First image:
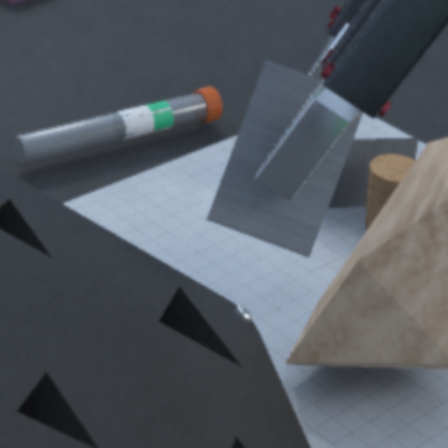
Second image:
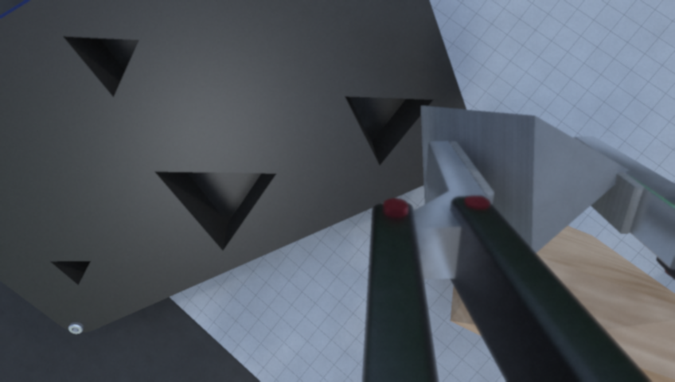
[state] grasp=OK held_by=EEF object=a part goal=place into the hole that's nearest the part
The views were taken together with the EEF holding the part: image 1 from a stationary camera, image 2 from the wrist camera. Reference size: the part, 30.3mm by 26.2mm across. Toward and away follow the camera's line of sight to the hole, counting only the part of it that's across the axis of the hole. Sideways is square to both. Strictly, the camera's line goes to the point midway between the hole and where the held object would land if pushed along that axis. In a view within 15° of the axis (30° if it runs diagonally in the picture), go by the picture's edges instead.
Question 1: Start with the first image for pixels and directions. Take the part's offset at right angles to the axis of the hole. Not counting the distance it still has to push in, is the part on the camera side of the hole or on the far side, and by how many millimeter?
On the far side, 13.9 mm.

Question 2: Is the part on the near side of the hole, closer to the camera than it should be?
No

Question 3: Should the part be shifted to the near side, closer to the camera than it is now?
Yes

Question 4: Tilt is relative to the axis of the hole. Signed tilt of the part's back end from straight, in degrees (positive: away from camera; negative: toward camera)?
+10°

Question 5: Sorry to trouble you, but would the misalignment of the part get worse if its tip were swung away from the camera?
No

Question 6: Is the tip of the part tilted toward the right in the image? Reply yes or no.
yes

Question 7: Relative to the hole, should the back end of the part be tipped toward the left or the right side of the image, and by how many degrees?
Toward the right side, 22 degrees
